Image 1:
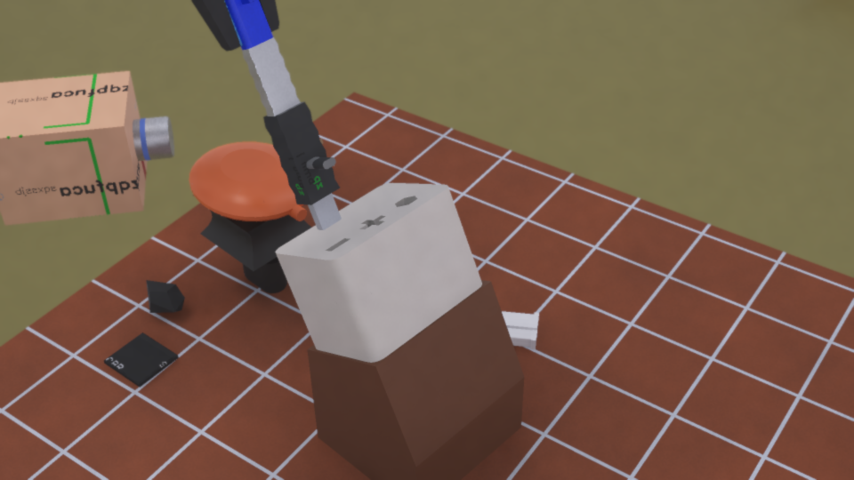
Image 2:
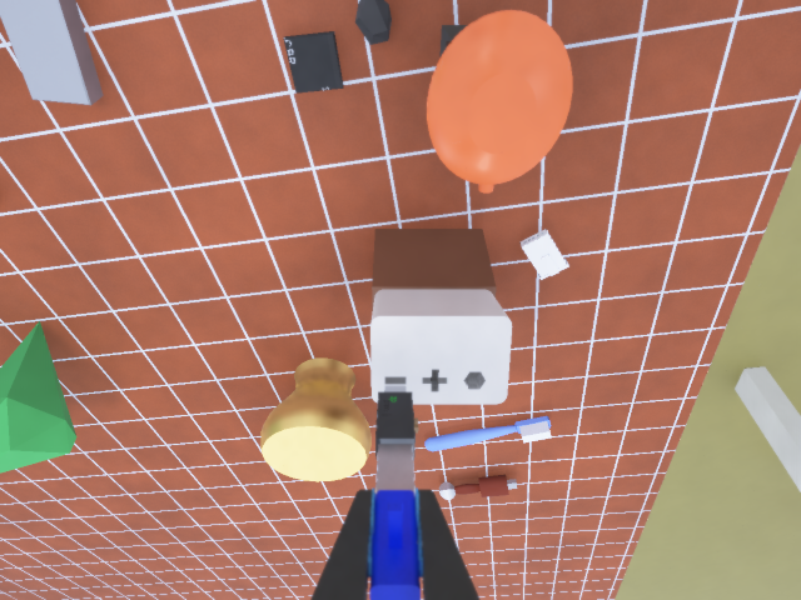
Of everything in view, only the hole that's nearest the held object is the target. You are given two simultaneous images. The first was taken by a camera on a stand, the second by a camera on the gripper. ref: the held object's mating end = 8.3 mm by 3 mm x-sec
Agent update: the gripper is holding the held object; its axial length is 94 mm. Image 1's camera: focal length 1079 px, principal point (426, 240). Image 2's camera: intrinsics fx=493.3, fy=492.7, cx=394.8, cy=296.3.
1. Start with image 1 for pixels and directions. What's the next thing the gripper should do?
It's lined up and straight, so push it straight in.
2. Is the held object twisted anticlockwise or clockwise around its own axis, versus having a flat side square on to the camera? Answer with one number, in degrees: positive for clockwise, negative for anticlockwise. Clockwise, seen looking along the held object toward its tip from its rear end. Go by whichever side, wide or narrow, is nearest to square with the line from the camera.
-31
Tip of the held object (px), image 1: (329, 224)
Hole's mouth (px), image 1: (337, 244)
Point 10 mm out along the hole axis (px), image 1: (327, 217)
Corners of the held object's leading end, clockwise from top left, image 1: (318, 229), (336, 219), (341, 219), (323, 230)
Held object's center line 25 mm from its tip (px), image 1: (302, 155)
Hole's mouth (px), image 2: (395, 380)
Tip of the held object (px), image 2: (395, 389)
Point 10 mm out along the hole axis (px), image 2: (395, 392)
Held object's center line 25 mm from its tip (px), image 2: (395, 422)
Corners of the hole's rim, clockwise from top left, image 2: (384, 376), (406, 376), (406, 384), (384, 384)
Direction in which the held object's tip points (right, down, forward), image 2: [0.00, -0.28, 0.96]
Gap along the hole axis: 8 mm
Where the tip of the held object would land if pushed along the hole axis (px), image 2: (395, 380)
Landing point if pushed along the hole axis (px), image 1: (337, 244)
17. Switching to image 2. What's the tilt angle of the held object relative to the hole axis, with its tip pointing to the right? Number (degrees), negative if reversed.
0
